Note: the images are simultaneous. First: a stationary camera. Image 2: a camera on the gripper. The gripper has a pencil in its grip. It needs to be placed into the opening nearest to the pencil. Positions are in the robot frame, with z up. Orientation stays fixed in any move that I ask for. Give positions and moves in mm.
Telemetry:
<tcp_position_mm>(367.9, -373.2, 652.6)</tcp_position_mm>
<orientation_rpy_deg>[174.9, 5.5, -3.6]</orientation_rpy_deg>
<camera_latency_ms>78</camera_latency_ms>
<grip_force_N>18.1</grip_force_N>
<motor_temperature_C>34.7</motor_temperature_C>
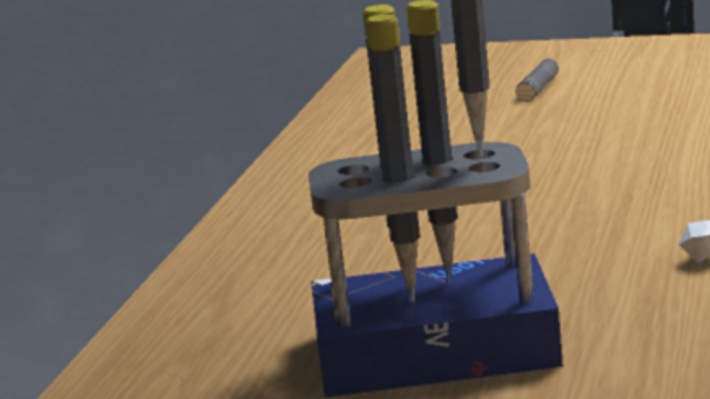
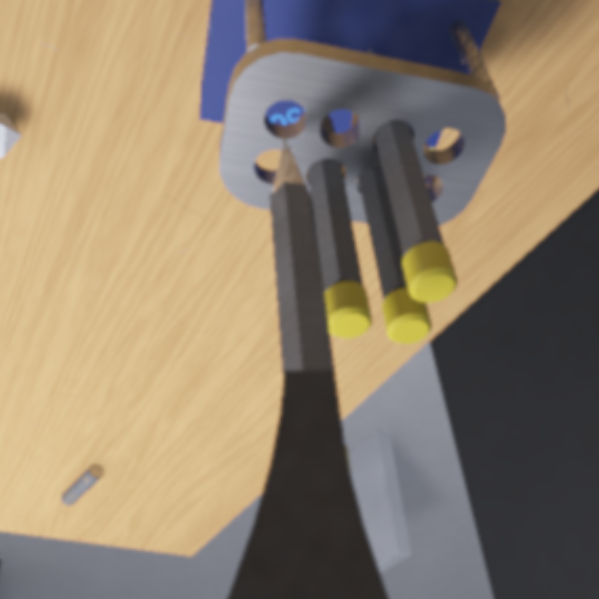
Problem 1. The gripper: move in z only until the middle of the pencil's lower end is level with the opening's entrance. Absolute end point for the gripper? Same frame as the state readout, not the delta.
(367.9, -373.2, 649.9)
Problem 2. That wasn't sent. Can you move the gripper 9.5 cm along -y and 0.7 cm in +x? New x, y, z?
(374.9, -468.2, 652.6)
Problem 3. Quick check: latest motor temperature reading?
34.7 C
